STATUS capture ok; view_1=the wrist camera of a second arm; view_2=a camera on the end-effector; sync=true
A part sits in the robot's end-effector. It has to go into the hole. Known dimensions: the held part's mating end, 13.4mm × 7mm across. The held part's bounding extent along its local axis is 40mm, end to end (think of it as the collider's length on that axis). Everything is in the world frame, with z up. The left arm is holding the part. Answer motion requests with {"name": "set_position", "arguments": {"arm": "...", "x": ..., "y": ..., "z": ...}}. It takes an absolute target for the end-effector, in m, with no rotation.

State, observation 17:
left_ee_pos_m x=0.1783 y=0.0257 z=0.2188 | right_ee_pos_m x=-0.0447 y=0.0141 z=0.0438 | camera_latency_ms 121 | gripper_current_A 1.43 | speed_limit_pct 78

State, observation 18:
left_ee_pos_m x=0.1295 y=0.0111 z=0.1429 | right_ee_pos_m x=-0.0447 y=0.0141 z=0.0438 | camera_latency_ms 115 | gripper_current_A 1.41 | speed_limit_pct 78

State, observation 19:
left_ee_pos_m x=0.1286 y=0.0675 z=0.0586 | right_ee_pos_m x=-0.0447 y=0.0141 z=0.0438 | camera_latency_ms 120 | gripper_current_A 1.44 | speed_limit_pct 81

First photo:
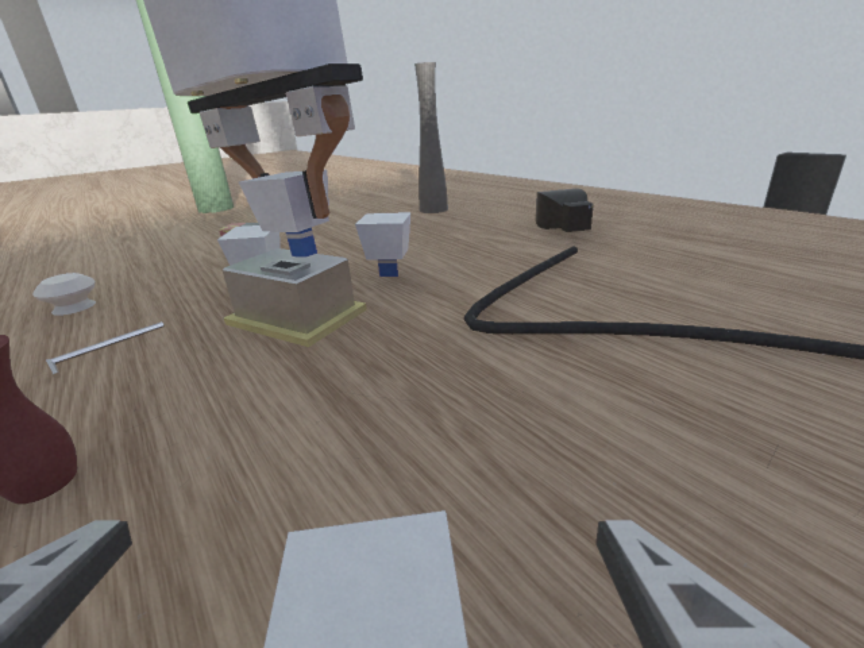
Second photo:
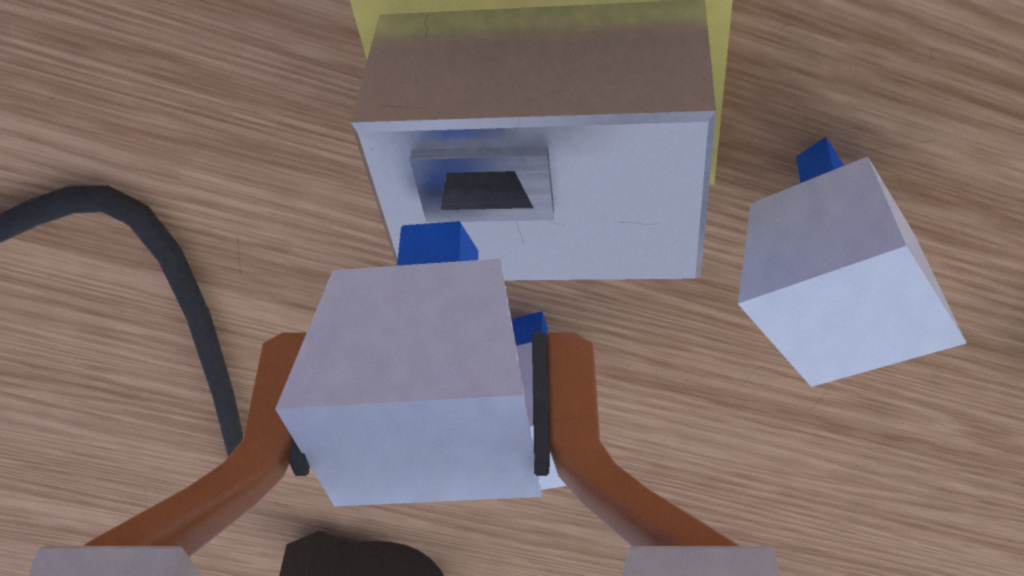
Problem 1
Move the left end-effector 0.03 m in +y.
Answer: {"name": "set_position", "arguments": {"arm": "left", "x": 0.1286, "y": 0.0975, "z": 0.0586}}
